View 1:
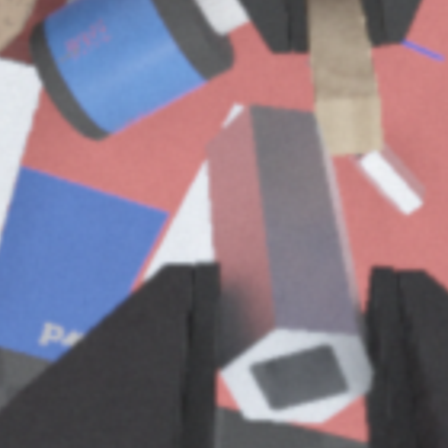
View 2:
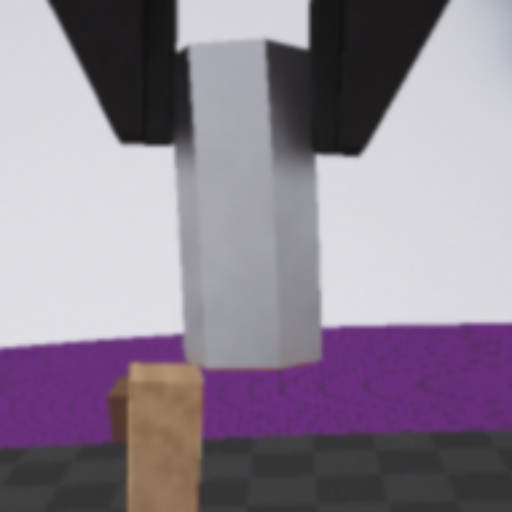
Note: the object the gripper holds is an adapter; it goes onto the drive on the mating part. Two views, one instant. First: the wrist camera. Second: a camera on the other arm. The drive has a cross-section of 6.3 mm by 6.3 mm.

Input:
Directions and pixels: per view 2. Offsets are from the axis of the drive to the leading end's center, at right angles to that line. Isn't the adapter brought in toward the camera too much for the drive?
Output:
No
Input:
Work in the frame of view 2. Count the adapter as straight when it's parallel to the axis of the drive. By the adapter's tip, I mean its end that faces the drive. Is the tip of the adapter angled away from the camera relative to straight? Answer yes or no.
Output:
no
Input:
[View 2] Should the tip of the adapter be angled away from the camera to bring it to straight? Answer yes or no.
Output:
yes
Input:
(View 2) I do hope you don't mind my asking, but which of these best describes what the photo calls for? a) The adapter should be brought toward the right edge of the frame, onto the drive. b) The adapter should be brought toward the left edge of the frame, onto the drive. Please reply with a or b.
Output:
b
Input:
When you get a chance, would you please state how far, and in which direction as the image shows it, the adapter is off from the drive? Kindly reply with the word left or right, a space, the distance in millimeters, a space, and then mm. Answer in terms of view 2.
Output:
right 7.8 mm
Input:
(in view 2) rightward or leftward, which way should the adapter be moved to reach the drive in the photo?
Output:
leftward
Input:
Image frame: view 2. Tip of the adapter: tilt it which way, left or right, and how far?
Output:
5° to the left
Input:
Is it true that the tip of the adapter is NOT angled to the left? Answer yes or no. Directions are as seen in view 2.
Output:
yes
